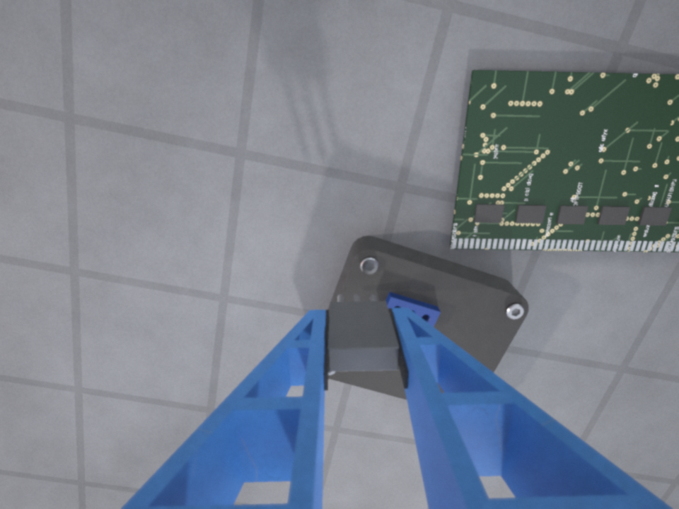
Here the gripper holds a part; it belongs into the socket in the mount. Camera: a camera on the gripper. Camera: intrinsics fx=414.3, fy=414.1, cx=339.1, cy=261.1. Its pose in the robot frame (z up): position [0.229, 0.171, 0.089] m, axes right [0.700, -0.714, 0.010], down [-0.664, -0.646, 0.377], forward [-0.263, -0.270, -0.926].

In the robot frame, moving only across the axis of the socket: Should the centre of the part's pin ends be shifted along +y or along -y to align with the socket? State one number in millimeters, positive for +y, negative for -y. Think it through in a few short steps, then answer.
Move right ≈ 16.1 mm, along [0.85, -0.53, 0.00]
Move to the far side ≈ 11.4 mm, along [-0.53, -0.85, 0.00]
y: 16.1 × -0.53 + 11.4 × -0.85 = -18.2 mm
So: -18.2
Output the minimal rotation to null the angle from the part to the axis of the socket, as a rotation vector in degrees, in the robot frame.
[4, -3, 0]
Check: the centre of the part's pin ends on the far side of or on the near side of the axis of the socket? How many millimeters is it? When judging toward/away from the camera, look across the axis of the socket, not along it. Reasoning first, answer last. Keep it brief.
Tip at (356, 296), socket at (411, 314)
Gap along the axis ≈ 1.4 mm
Pushed straight in, it lands at (356, 294)
Its miss has a component of 30.9 px to the near side
Scale that way ≈ 2.72 px/mm
Offset = 30.9 / 2.72 = 11.4 mm
So: 11.4 mm to the near side
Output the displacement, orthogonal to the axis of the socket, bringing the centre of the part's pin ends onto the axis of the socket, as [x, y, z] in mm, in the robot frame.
[7.7, -18.1, 0.0]
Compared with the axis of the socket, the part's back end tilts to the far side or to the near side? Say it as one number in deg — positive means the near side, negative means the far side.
5
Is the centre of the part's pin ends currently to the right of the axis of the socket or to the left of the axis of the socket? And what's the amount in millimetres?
16.1 mm left
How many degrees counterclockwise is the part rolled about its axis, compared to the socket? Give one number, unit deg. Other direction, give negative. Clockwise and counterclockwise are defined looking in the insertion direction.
20
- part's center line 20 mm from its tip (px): (359, 324)
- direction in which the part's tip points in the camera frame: [0.00, -0.30, 0.95]
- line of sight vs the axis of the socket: 31°
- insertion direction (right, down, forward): [-0.01, -0.38, 0.93]
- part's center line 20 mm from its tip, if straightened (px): (359, 330)
